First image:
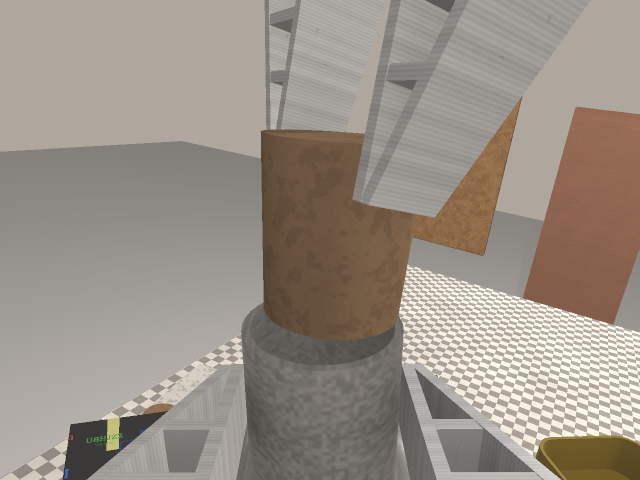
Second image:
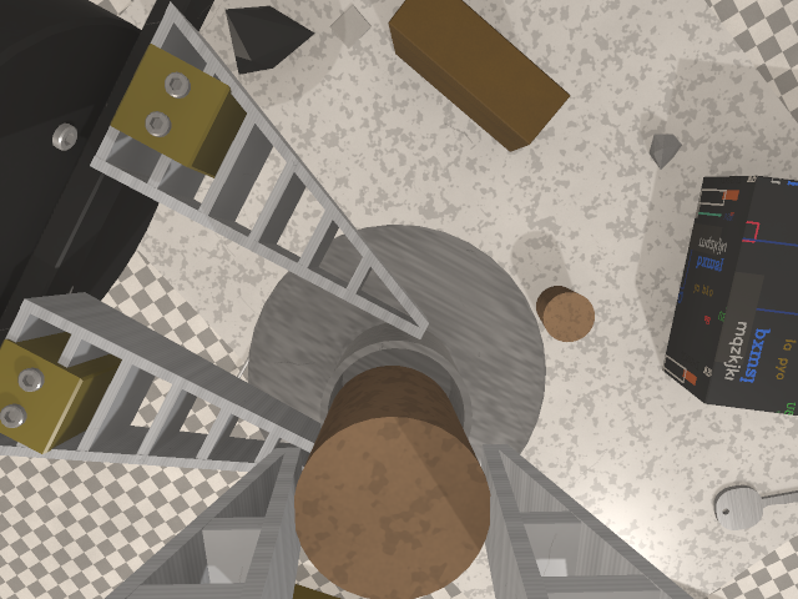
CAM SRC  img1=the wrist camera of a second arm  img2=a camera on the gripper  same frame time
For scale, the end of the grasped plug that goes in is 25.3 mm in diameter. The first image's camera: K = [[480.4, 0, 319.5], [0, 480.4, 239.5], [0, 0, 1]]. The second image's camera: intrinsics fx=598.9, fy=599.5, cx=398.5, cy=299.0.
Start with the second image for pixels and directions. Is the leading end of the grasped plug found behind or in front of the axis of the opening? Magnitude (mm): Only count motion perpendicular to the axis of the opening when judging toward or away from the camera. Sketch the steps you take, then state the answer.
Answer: The second image: leading end at (391, 427), opening at (395, 416)
The first image: leading end at (330, 308), opening at (322, 323)
Let g be the gap along the axis, d the offset away from the second image's camera, and s the offset to the right in the second image
s ≈ -0.8 mm
In the second image it looks 2.1 mm out along the axis: 0.26 g + 0.96 d + 0.01 s = 2.1
In the first image it looks 2.7 mm out along the axis: 0.87 g + 0.22 d + 0.44 s = 2.7
Solving: g = 3.2 mm, d = 1.3 mm
So: 1.3 mm behind

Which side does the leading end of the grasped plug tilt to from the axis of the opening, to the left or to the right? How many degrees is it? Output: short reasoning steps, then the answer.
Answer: Leading end at (391, 427)
20 mm back along its center line: (392, 477)
If it were straight, that would be at (389, 466)
The difference has a component of 2.8 px to the right
At about 6.62 px/mm, that's 2.8 / 6.62 = 0.4 mm
Its rear end leans asin(0.4 / 20) = 1° that way, so its leading end points to the left
So: 1° left

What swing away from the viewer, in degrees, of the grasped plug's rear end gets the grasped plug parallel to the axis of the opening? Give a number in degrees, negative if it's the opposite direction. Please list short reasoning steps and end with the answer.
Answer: Leading end at (391, 427)
20 mm back along its center line: (392, 477)
If it were straight, that would be at (389, 466)
The difference has a component of 11.7 px away from the viewer
At about 6.47 px/mm, that's 11.7 / 6.47 = 1.8 mm
Its rear end leans asin(1.8 / 20) = 5° that way, so its leading end points toward the viewer
So: -5

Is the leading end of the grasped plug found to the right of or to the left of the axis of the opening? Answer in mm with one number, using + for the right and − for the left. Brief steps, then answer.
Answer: Leading end at (391, 427), opening at (395, 416)
Gap along the axis ≈ 3.2 mm
Pushed straight in, it lands at (391, 423)
Its miss has a component of 4.0 px to the left
Scale that way ≈ 5.28 px/mm
Offset = 4.0 / 5.28 = 0.8 mm
So: -0.8
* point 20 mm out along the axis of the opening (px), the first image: (322, 217)
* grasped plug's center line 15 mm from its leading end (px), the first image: (337, 226)
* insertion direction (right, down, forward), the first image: [0.00, 0.94, 0.33]
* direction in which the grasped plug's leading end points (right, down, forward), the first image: [-0.07, 0.96, 0.27]
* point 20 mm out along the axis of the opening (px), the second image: (395, 450)
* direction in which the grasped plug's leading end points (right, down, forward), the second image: [-0.02, -0.17, 0.99]
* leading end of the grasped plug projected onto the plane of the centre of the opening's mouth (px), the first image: (330, 324)

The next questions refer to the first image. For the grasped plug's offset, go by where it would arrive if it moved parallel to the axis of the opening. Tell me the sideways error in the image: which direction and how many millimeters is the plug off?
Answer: Right, 1.5 mm

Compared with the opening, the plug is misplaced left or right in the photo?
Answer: Right
